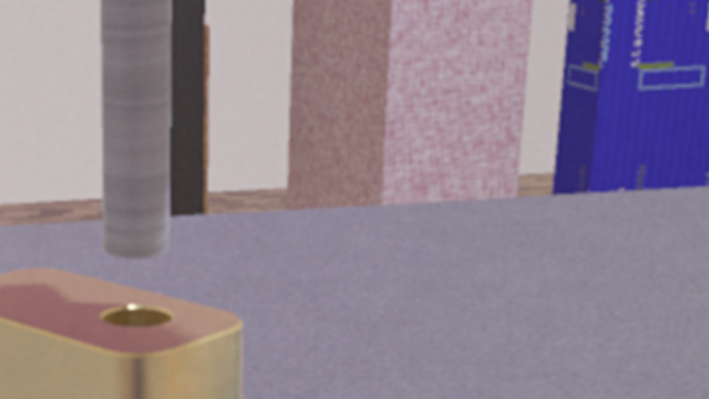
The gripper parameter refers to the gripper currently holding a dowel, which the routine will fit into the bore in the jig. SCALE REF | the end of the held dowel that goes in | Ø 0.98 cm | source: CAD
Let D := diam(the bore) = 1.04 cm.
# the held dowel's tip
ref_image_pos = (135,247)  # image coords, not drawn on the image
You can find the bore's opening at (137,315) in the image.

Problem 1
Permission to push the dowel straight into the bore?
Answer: No. Swing the dowel's upper end 6.0 degrees away from the camera, pivoting on its leading end. Then guide it straight in.
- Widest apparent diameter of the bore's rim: 69 px
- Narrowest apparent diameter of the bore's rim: 20 px
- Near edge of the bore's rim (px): (137,326)
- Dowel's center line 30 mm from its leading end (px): (135,49)
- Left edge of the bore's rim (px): (102,316)
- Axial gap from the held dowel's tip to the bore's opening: 1.08 cm
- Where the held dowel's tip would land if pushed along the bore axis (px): (136,315)
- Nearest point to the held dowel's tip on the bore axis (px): (136,247)
